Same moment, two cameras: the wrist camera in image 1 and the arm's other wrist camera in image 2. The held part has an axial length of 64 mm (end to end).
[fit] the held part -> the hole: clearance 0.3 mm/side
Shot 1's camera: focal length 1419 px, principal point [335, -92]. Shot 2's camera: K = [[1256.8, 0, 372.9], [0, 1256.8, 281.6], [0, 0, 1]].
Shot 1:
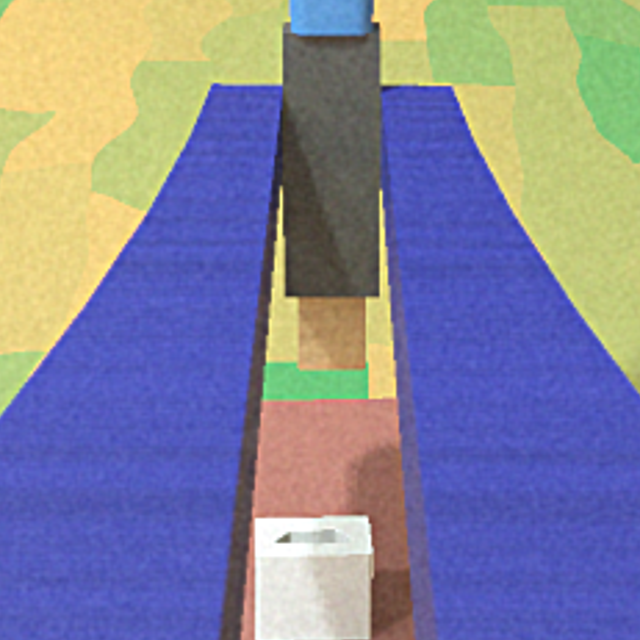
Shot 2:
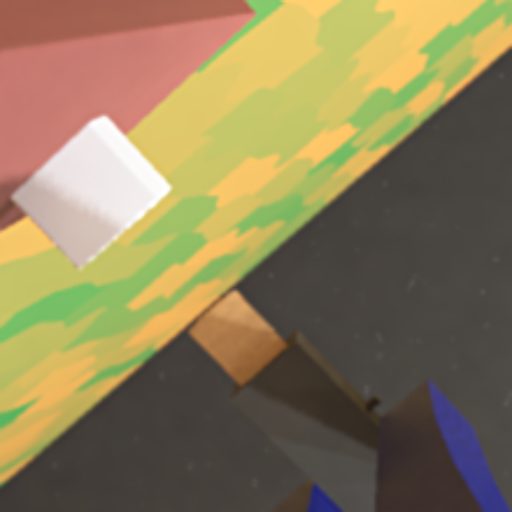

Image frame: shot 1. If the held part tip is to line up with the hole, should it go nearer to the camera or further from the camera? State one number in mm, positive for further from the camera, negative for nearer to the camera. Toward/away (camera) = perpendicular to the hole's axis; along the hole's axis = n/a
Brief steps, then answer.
Shot 1: tip at [331, 367], hole at [313, 536]
Shot 2: tip at [211, 308], hole at [125, 228]
Let g be the gap along the axis, d the offset away from shot 1's camera, and s the offset to the right in shot 1
s ≈ 1.7 mm
In shot 1 it looks 15.3 mm out along the axis: 0.8 g + 0.6 d = 15.3
In shot 2 it looks 12.1 mm out along the axis: 1.0 g + 0.02 d = 12.1
Solving: g = 11.9 mm, d = 9.6 mm
Answer: -9.6

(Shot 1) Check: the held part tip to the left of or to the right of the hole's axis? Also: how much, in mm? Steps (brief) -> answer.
Tip at [331, 367], hole at [313, 536]
Gap along the axis ≈ 11.9 mm
Pushed straight in, it lands at [330, 474]
Its miss has a component of 17.0 px to the right
Scale that way ≈ 10.26 px/mm
Offset = 17.0 / 10.26 = 1.7 mm
Answer: 1.7 mm right

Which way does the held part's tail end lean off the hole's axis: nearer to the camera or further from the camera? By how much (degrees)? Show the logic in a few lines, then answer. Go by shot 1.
If it were straight, the held part would be seen about 59° from end-on
It's seen about 64° from end-on
Its tail end leans 64 - 59 = 5° further from the camera, so its tip points nearer to the camera
Answer: 5° further
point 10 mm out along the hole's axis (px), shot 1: [313, 441]
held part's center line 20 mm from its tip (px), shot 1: [331, 172]
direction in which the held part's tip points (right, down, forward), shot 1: [0.00, 0.99, 0.15]
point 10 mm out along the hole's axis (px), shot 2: [196, 305]
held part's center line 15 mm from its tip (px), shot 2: [308, 408]
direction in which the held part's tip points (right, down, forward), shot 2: [-0.66, -0.72, -0.21]
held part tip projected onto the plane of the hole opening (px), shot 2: [132, 224]

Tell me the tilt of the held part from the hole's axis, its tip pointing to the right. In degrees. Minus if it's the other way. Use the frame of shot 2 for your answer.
-1
